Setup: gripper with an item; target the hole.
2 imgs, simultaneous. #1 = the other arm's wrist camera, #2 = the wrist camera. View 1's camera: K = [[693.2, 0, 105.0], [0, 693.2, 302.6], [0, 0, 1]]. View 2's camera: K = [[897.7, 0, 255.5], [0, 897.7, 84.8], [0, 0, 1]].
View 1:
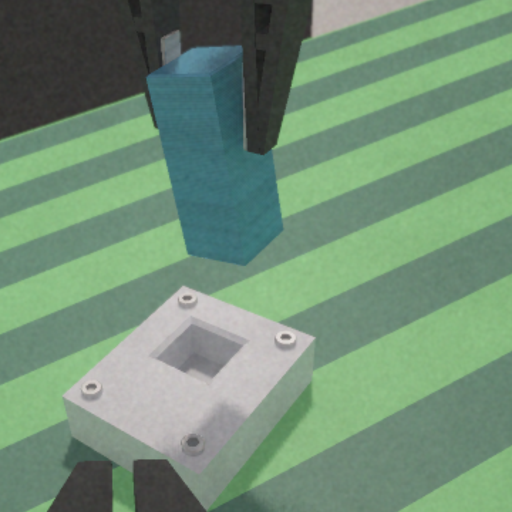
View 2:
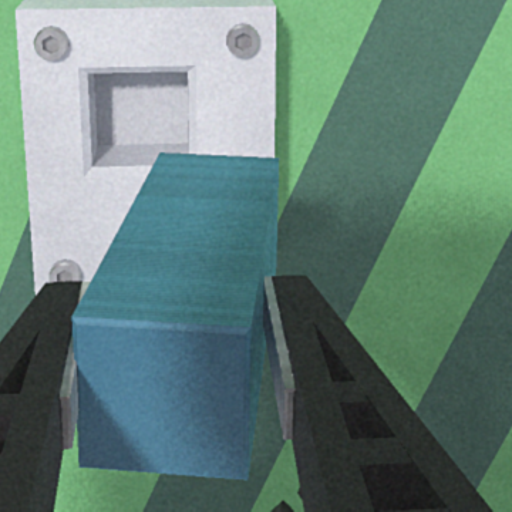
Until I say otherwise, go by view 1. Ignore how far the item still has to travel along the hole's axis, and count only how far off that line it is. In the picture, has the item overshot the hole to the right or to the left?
It has overshot to the right.
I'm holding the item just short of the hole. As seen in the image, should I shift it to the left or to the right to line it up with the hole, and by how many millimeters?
To the left, 9.7 mm
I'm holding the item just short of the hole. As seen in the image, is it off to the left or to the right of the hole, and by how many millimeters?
To the right, 9.7 mm
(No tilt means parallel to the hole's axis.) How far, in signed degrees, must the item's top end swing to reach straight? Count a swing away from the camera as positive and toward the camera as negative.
-5°
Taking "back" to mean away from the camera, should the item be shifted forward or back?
back
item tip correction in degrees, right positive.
-8
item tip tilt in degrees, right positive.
8
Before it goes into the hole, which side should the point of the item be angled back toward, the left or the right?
It should be angled back toward the left.
